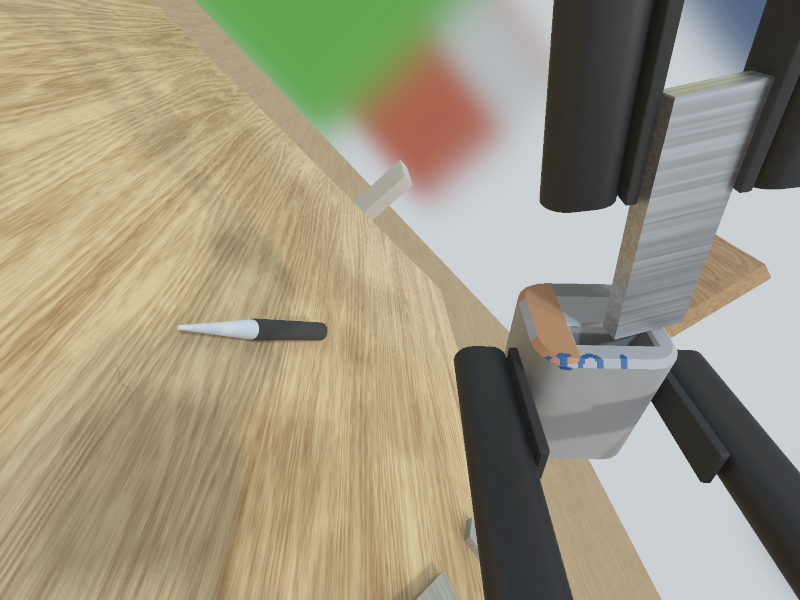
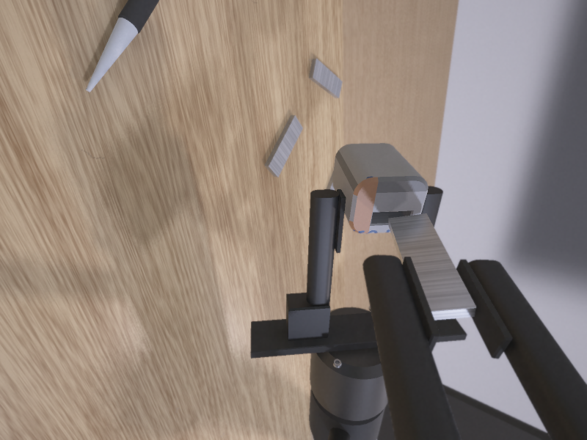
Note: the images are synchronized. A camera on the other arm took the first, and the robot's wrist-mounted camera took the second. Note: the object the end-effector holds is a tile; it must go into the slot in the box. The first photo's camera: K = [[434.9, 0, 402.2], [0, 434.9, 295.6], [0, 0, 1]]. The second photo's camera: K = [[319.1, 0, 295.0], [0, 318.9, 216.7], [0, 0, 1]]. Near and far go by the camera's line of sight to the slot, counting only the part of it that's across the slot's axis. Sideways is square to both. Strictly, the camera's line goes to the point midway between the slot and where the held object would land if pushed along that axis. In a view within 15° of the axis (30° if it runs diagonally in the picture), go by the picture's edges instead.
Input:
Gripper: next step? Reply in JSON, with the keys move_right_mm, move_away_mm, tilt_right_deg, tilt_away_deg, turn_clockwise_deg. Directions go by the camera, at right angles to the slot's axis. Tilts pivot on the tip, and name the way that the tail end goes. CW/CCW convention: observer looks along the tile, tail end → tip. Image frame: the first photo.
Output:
{"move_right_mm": -4.8, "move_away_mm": -4.1, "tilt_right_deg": 7, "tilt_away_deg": 5, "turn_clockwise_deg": 12}

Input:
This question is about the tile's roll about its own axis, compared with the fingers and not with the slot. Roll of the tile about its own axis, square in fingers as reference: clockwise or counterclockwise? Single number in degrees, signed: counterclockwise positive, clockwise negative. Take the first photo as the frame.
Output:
12
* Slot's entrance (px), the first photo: [611, 333]
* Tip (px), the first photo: [641, 324]
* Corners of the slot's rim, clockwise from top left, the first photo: [569, 324], [644, 325], [656, 344], [577, 342]
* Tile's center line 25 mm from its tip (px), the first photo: [669, 233]
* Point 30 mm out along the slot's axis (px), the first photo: [662, 222]
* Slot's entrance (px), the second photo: [391, 218]
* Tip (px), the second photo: [407, 219]
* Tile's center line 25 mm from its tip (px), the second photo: [423, 256]
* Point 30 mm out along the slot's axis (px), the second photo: [419, 262]
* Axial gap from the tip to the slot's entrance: 2.6 mm
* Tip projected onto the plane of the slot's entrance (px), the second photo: [405, 216]
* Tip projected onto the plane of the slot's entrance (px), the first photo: [637, 332]

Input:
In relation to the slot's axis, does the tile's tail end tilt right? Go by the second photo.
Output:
No

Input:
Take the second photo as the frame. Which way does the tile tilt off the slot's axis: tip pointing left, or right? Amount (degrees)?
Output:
7° right
